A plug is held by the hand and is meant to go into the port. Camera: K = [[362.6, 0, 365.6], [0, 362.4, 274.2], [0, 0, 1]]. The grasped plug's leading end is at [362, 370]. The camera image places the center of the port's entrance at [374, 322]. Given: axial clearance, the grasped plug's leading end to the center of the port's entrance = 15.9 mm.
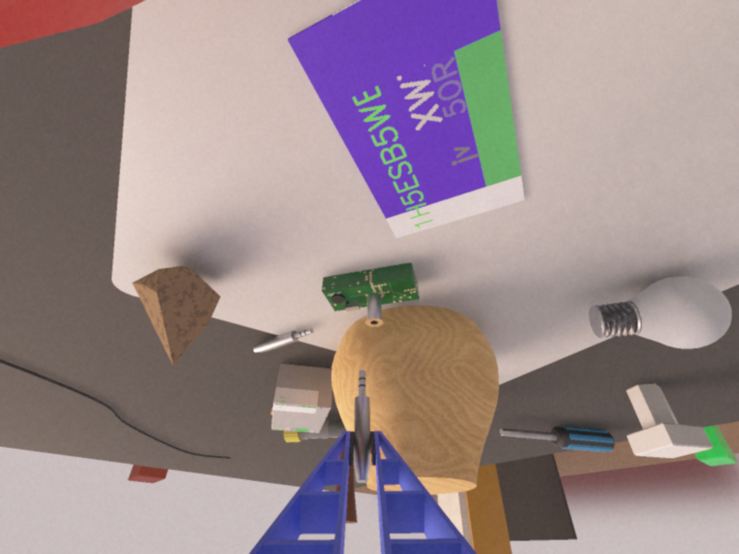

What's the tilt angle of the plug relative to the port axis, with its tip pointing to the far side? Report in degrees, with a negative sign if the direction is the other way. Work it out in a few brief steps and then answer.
Tip at [362, 370]
30 mm back along its center line: [362, 434]
If it were straight, that would be at [360, 435]
The difference has a component of 1.2 px to the near side
At about 0.62 px/mm, that's 1.2 / 0.62 = 1.9 mm
Its back end leans asin(1.9 / 30) = 4° that way, so its tip points to the far side
Answer: 4

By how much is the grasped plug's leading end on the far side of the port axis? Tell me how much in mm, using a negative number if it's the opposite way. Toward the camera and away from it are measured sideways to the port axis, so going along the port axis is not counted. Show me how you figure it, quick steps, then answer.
Tip at [362, 370], port at [374, 322]
Gap along the axis ≈ 15.9 mm
Pushed straight in, it lands at [362, 341]
Its miss has a component of 19.2 px to the far side
Scale that way ≈ 1.0 px/mm
Offset = 19.2 / 1.0 = 19.2 mm
Answer: 19.2

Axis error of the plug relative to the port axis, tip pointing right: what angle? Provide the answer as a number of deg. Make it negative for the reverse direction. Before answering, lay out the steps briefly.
Tip at [362, 370]
30 mm back along its center line: [362, 434]
If it were straight, that would be at [360, 435]
The difference has a component of 1.4 px right
At about 2.3 px/mm, that's 1.4 / 2.3 = 0.6 mm
Its back end leans asin(0.6 / 30) = 1° that way, so its tip points left
Answer: -1

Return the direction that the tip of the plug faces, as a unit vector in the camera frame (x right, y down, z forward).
[-0.01, -0.74, 0.67]
